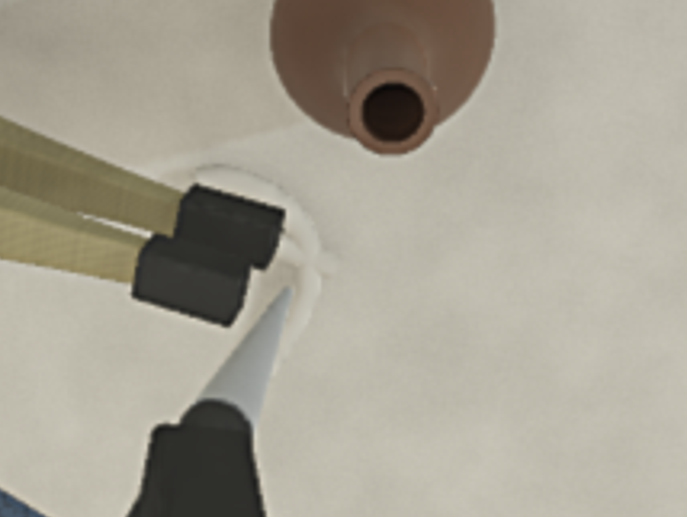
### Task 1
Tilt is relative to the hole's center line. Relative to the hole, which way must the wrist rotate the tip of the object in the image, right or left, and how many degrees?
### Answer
Left, 9 degrees
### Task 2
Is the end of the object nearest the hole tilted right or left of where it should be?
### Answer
right
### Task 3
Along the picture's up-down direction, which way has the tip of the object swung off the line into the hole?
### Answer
Upward
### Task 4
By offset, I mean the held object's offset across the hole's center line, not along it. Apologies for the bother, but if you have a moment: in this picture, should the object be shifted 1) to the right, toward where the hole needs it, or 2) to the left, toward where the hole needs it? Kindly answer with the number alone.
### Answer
1
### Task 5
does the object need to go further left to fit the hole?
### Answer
no
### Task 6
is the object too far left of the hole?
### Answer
yes
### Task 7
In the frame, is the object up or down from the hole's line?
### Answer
It's down from the line in the frame.
